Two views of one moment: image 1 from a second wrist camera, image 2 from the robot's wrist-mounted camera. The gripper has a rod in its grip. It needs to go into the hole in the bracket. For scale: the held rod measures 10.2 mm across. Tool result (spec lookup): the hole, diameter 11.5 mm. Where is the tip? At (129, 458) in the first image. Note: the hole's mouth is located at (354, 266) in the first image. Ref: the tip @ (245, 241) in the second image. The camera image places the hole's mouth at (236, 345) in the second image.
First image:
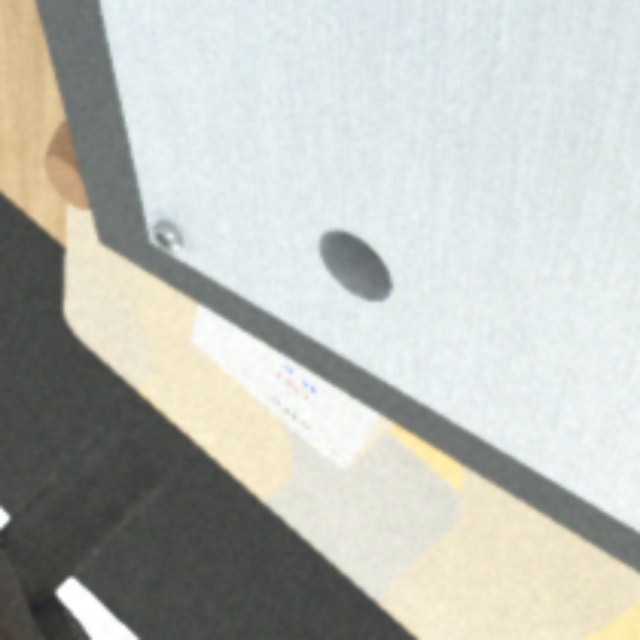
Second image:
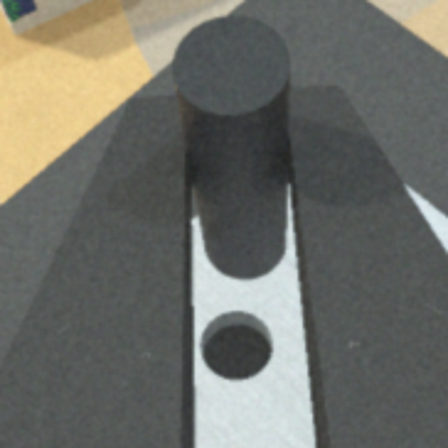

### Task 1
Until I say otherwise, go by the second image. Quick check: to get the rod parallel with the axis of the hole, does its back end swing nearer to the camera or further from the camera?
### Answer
further
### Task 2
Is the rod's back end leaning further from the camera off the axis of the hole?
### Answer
no
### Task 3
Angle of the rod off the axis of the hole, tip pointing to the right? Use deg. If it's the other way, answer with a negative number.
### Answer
1
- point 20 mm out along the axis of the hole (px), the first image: (247, 369)
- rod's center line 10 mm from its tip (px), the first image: (72, 515)
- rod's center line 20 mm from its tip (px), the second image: (239, 166)
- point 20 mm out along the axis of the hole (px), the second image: (232, 299)
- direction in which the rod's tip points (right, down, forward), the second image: [0.08, 0.41, 0.91]
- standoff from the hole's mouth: 0.039 m
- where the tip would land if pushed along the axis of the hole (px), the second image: (250, 344)
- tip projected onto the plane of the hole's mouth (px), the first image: (343, 252)
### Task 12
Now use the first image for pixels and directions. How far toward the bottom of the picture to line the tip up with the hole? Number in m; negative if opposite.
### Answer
0.002
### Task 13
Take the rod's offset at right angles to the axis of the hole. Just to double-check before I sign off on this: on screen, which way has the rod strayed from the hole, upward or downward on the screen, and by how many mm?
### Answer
Upward, 2 mm
